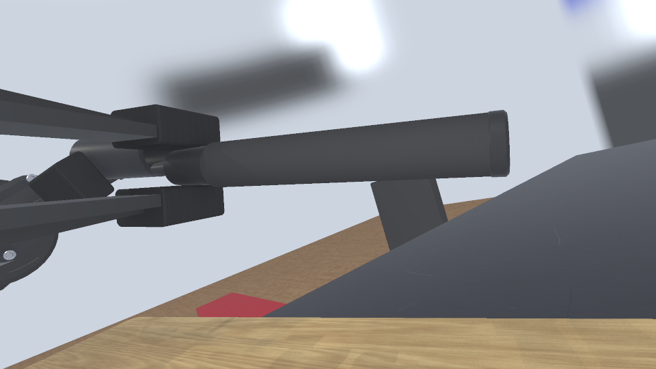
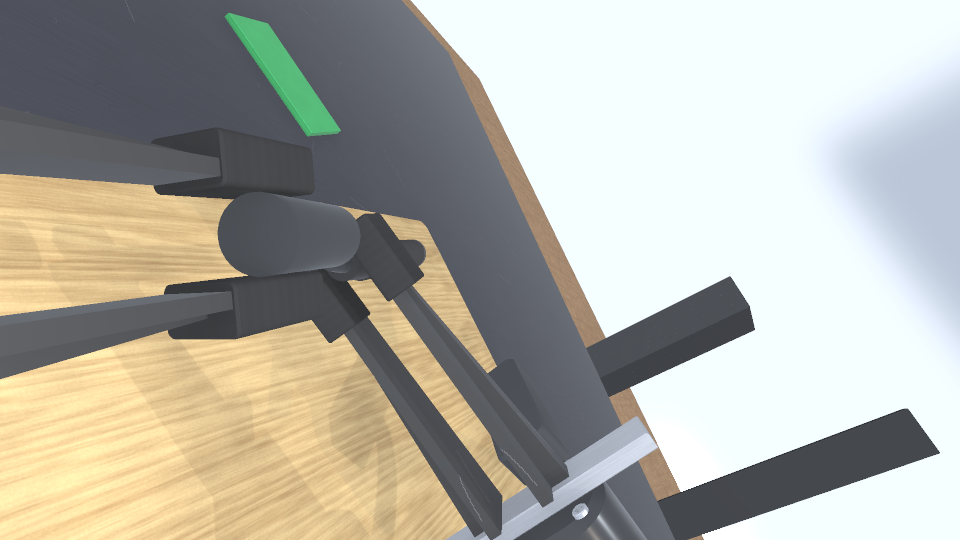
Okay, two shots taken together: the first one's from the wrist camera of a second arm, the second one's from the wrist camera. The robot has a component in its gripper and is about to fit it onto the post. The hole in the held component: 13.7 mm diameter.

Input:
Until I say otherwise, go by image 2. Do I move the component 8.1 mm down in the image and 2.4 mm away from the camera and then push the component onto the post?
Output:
Yes. It's already straight, so go ahead.
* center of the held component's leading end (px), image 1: [160, 152]
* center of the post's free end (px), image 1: [155, 169]
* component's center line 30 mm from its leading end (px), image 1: [106, 157]
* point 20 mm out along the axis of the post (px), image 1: [116, 172]
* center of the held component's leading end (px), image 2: [330, 236]
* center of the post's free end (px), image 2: [329, 265]
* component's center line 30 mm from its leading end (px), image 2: [278, 234]
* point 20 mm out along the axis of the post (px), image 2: [298, 269]
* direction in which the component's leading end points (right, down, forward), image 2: [0.08, -0.04, 1.00]
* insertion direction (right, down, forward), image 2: [0.08, -0.05, 1.00]
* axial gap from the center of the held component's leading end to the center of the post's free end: 4.0 mm
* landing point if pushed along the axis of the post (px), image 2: [335, 236]
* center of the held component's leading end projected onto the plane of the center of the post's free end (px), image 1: [168, 151]
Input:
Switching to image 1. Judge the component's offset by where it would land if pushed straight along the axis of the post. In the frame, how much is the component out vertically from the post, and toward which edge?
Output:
5.8 mm, toward the top edge
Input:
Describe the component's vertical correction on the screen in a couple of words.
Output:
Move it down
